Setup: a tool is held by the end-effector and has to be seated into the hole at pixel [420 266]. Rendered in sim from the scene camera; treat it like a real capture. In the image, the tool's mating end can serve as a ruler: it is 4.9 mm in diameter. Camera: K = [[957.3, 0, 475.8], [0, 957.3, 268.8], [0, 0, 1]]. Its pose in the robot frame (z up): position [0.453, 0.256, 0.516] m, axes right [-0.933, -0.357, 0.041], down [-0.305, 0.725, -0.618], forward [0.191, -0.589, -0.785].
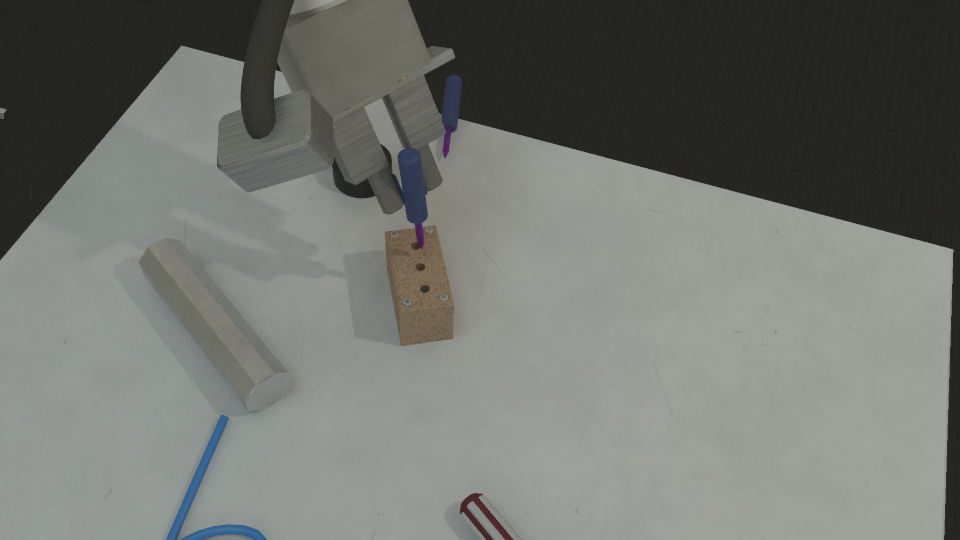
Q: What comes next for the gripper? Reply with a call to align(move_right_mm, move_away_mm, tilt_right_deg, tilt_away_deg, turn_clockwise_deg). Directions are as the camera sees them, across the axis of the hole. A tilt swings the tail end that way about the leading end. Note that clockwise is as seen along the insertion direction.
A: align(-1.1, -7.3, 5, 2, 0)
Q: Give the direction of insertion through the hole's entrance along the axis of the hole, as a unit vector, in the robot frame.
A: [0.00, 0.00, -1.00]
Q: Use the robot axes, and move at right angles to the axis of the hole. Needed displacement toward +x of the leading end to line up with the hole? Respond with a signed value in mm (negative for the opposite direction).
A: -1.9
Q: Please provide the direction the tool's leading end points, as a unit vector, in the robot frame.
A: [-0.06, -0.07, -1.00]
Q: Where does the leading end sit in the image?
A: (421, 248)
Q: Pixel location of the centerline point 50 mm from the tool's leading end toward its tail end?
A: (414, 198)
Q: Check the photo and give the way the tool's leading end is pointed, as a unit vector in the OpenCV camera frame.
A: [0.04, 0.58, 0.81]
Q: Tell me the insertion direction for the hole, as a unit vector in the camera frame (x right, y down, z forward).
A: [-0.04, 0.62, 0.79]
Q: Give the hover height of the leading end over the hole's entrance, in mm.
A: 9.1 mm
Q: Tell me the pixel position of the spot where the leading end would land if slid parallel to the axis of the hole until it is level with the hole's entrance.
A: (421, 257)
